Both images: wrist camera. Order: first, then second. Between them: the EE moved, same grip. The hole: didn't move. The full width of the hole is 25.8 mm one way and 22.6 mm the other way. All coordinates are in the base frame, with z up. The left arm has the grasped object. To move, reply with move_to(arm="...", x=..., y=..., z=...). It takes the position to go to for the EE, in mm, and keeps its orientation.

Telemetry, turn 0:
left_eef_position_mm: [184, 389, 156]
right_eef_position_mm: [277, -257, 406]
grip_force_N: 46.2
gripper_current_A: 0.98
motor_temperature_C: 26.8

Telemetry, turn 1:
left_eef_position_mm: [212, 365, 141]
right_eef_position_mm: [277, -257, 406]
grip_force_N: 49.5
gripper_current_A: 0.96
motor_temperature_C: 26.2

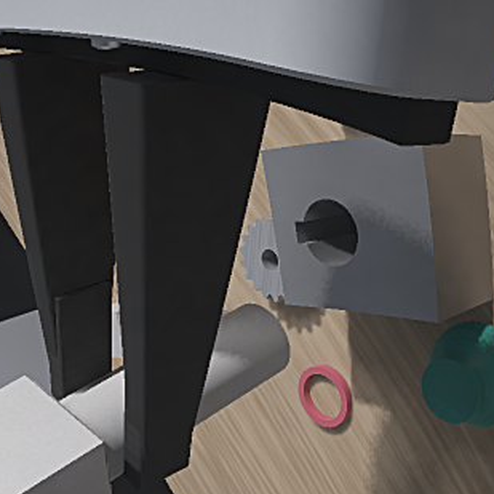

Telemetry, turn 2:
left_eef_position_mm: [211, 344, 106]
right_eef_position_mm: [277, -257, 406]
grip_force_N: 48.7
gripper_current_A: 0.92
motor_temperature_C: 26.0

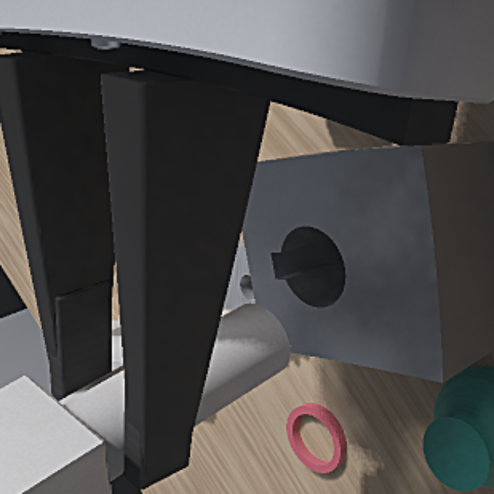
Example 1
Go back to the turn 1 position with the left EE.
move_to(arm="left", x=212, y=365, z=141)

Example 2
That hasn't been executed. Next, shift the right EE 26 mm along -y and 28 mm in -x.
move_to(arm="right", x=249, y=-283, z=406)

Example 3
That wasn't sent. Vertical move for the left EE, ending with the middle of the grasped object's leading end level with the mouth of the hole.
move_to(arm="left", x=211, y=344, z=87)
